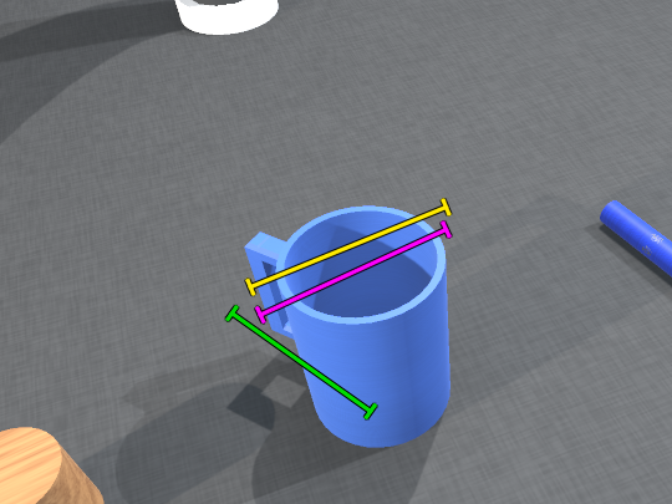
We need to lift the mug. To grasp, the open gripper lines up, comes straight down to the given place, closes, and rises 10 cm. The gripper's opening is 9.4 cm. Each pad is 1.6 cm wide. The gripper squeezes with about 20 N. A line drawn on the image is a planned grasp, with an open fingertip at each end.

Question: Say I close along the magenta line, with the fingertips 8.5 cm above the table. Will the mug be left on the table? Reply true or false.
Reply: false
